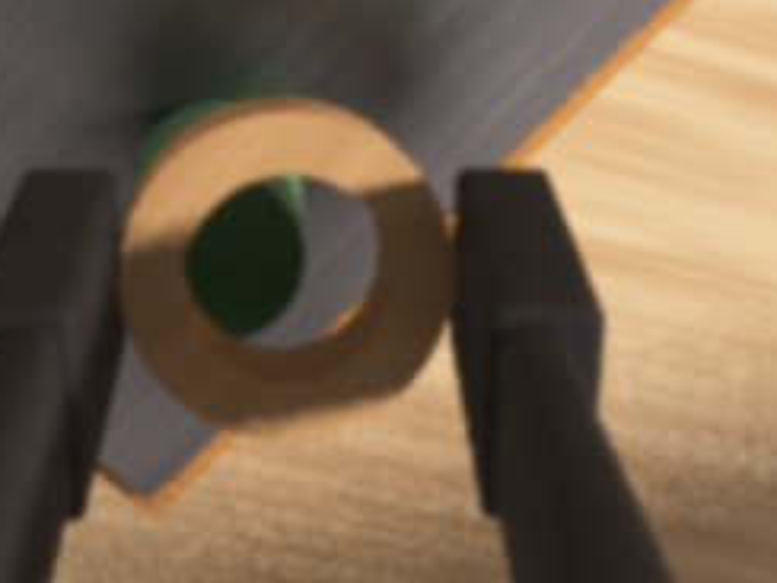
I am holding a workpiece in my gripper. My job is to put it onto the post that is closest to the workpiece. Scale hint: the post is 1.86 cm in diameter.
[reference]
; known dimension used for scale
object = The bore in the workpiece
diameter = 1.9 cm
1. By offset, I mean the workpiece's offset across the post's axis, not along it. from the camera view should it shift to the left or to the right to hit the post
to the left
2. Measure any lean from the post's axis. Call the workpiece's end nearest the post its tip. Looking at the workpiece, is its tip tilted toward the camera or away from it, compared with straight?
away
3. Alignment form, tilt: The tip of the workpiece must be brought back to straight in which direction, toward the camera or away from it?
The tip must be brought back 9° toward the camera.
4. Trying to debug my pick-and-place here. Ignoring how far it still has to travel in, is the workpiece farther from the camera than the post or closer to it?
Closer
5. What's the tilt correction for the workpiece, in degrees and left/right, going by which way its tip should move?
3° right
